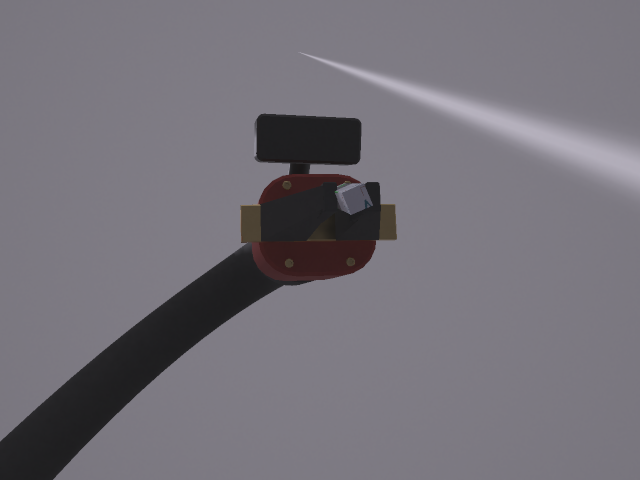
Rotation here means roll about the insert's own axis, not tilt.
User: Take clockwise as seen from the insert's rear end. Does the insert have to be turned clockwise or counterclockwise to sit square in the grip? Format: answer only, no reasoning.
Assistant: Counterclockwise
